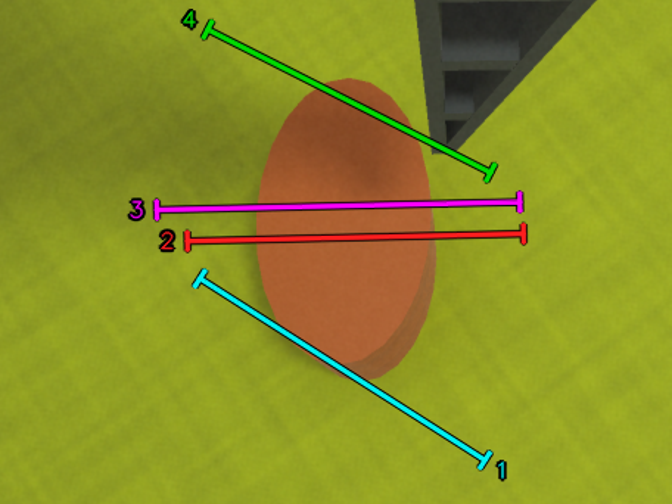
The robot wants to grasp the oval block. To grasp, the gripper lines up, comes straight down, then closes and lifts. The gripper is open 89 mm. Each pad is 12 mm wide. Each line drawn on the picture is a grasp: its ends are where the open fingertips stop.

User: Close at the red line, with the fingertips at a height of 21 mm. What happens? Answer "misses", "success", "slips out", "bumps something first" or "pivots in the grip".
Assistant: success
